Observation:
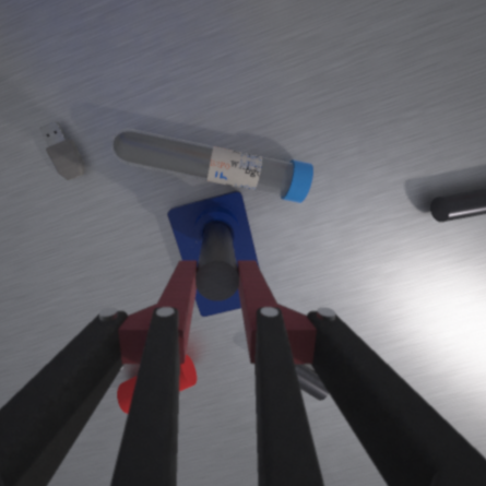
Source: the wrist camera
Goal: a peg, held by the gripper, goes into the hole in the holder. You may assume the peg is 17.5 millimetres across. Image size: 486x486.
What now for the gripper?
It's lined up and straight, so guide it straight in.
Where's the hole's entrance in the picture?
(216, 235)
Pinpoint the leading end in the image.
(217, 237)
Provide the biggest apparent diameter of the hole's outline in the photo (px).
30
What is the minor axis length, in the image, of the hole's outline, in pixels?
29
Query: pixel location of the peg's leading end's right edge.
(231, 237)
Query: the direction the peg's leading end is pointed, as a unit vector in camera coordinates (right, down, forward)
[0.00, -0.30, 0.95]
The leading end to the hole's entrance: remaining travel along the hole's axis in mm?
5.4 mm
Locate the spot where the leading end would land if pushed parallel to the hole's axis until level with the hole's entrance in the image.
(217, 235)
